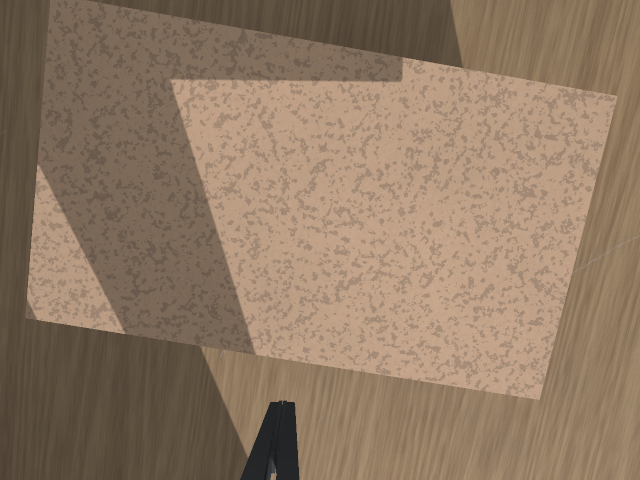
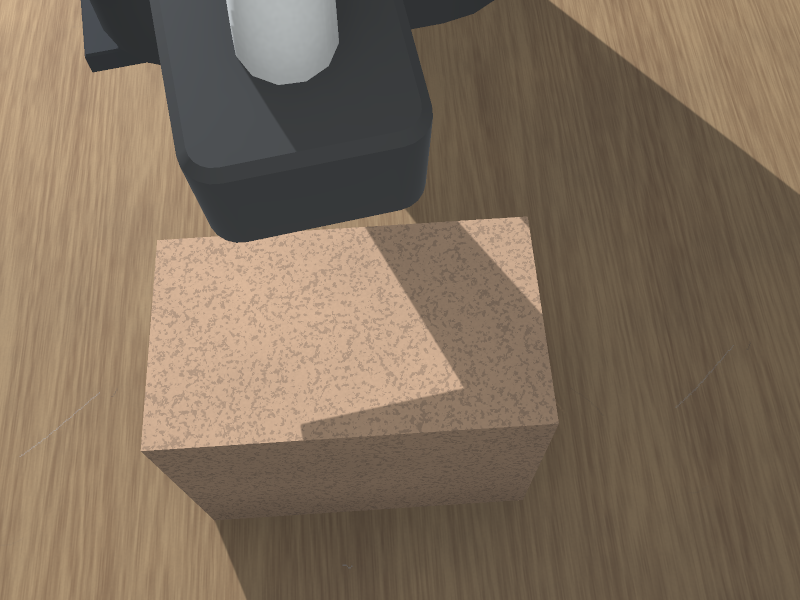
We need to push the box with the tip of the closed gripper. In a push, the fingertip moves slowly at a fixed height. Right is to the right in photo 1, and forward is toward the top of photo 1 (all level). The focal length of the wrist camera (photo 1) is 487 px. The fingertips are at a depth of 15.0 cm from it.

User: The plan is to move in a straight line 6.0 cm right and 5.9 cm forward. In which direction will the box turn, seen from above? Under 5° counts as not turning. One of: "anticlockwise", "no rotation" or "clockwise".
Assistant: anticlockwise
